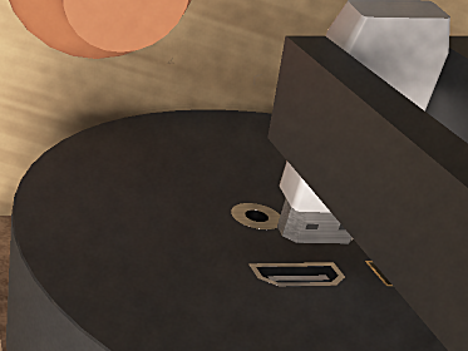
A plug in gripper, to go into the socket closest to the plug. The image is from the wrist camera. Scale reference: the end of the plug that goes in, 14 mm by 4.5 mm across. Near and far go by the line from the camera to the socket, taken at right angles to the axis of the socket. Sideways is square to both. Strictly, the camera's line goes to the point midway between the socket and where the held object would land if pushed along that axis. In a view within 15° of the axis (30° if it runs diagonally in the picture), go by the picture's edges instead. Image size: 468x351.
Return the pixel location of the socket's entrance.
(299, 274)
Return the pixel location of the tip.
(317, 235)
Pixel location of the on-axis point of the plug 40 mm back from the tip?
(381, 55)
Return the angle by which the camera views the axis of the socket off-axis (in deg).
57.1°
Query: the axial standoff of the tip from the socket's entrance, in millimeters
5.9 mm
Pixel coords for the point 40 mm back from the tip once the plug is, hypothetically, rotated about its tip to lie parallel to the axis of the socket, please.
(358, 38)
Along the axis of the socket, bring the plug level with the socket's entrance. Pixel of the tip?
(312, 261)
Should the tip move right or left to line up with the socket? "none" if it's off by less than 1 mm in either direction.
left
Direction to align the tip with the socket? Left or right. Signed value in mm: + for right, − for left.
-1.7
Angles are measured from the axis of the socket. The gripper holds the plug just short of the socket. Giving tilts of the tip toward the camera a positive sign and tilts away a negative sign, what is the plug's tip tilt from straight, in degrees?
-7.5°
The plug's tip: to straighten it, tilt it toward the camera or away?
Toward, by 7.5°.
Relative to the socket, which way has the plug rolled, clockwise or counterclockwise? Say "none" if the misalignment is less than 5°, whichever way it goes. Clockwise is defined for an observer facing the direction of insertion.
none
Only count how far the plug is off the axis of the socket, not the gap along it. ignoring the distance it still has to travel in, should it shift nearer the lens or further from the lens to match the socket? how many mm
nearer the lens, 5.5 mm
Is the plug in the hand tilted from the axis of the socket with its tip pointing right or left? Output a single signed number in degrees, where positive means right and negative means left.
-5.4
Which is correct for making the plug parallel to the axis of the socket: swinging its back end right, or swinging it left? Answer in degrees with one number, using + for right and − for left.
-5.4
